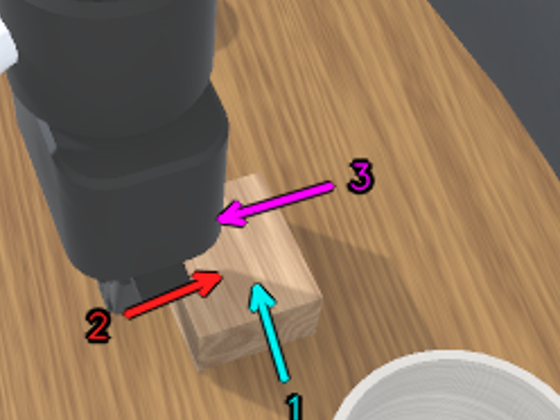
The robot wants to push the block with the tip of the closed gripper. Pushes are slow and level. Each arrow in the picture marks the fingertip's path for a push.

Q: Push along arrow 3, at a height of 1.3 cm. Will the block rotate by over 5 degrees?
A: Yes.
